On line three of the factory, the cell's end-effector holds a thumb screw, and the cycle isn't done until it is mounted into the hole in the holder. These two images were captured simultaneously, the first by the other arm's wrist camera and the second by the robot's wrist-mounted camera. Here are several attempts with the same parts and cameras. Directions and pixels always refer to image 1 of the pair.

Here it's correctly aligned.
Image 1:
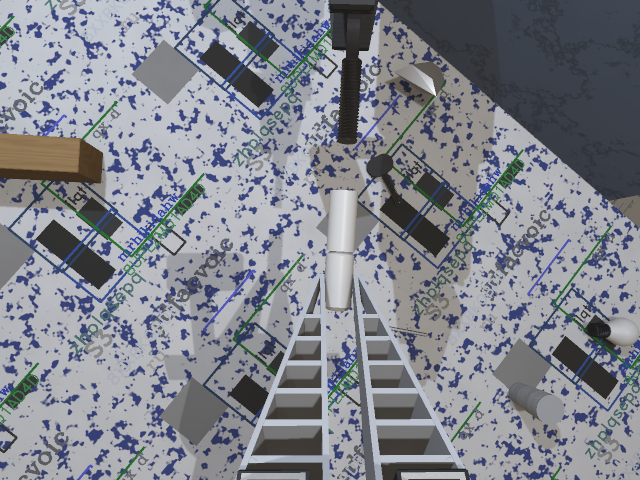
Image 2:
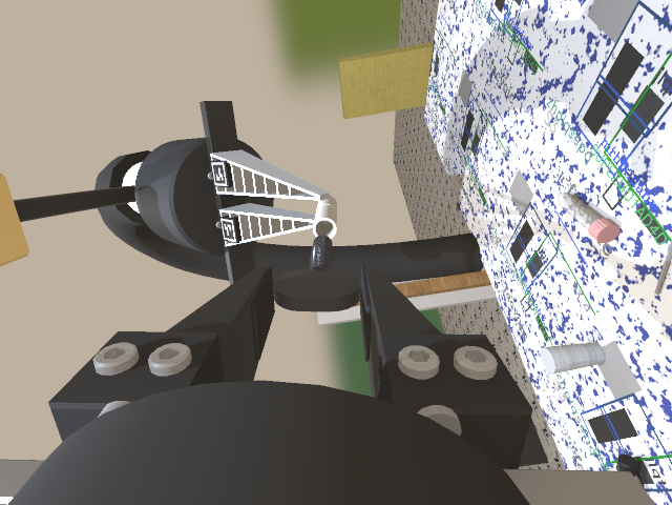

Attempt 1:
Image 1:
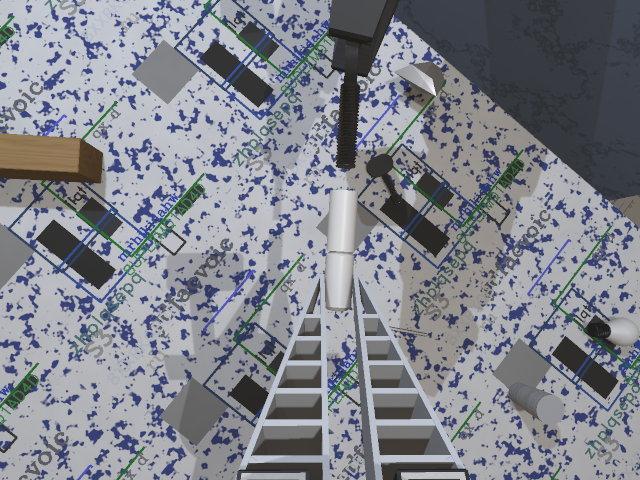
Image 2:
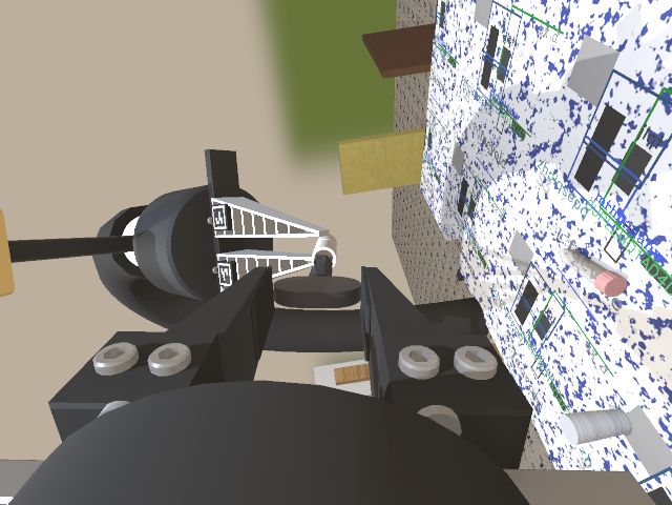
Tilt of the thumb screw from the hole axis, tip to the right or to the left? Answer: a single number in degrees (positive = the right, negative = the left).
0
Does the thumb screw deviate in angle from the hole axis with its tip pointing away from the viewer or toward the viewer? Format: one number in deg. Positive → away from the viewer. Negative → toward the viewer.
0
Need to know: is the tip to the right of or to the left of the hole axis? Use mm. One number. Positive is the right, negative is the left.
0

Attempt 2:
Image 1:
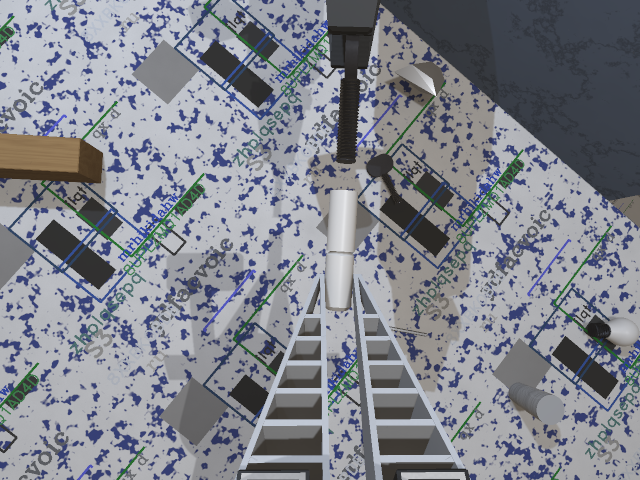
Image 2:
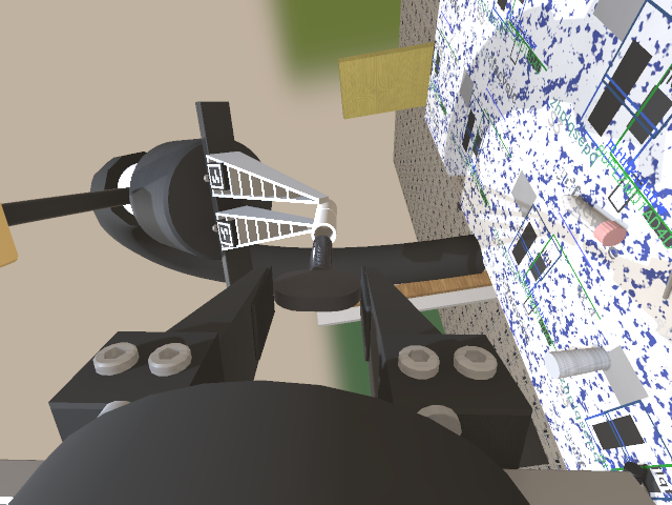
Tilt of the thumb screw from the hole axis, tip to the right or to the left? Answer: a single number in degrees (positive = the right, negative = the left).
0
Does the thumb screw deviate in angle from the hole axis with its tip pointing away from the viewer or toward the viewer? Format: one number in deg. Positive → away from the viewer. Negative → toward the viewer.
0
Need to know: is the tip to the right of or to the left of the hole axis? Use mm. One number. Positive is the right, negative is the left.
0

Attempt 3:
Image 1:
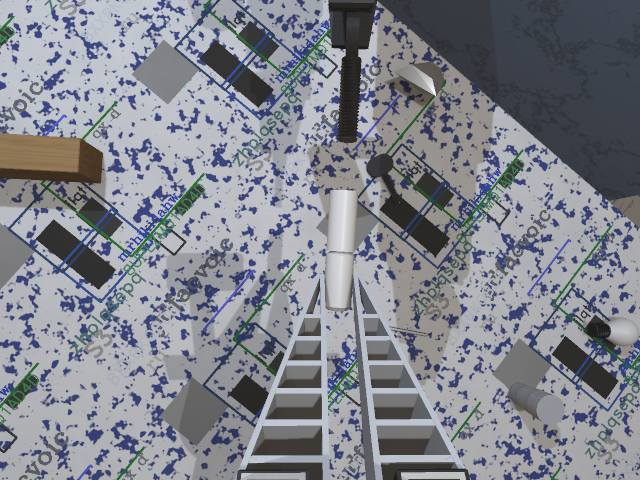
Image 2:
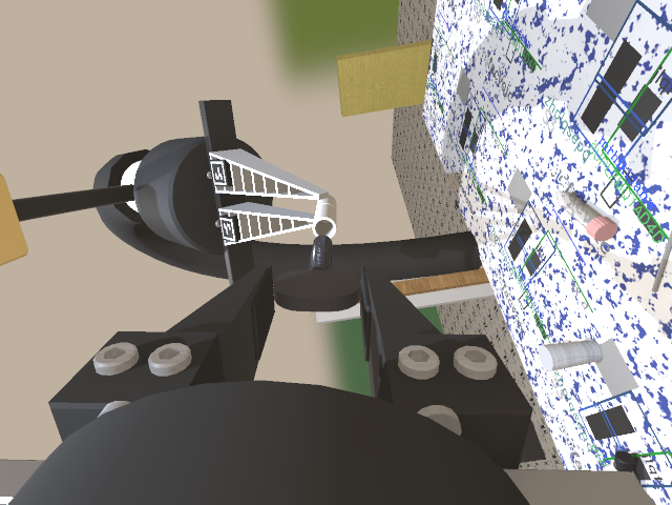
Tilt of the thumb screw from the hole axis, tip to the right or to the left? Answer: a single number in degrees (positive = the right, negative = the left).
0
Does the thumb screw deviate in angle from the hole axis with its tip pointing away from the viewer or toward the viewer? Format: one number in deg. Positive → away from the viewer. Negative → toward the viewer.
0
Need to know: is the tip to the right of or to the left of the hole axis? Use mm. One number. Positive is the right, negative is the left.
0
